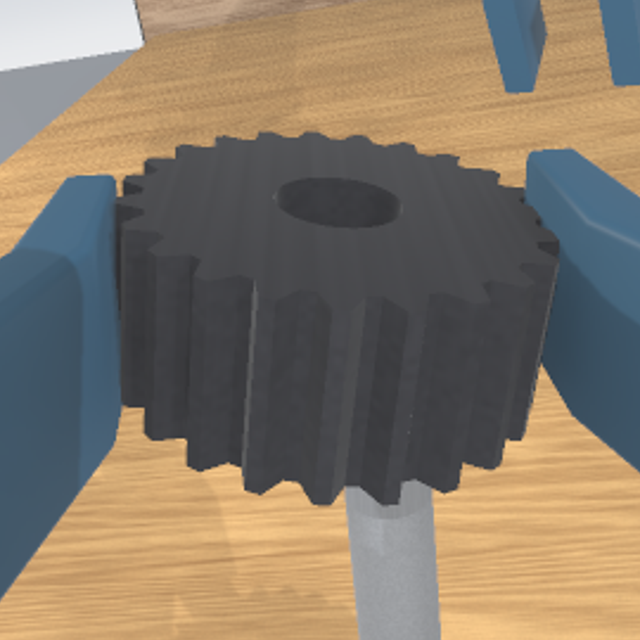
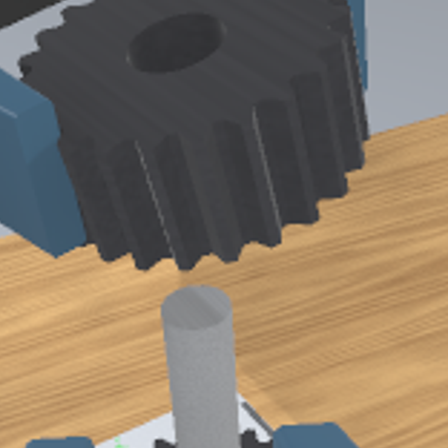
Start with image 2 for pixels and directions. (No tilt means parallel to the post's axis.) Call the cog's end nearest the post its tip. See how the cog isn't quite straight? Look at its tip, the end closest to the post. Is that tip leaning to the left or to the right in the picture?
Right
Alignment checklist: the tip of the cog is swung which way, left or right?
right
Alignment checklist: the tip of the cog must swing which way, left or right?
left
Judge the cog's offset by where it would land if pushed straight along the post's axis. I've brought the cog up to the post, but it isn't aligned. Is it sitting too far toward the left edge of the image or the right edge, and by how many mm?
The right edge, 3.6 mm
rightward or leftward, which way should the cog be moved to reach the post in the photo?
leftward
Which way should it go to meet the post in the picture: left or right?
Left
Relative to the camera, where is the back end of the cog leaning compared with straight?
Toward the camera
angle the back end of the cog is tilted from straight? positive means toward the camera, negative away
+4°
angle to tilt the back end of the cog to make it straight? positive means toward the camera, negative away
-4°
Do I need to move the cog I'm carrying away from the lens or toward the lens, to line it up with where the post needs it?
I need to move it toward the lens.
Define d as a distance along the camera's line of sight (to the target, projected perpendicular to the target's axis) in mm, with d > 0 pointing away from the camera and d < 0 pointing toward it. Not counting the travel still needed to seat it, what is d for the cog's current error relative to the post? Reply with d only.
6.8
